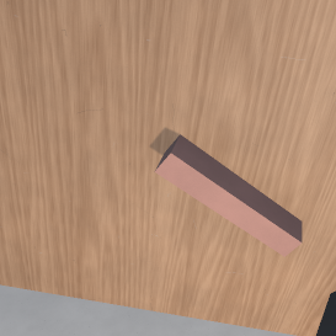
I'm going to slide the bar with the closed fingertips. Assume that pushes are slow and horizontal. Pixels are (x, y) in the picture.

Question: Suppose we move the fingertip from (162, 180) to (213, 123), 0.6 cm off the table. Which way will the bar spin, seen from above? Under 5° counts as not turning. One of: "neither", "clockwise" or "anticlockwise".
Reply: clockwise
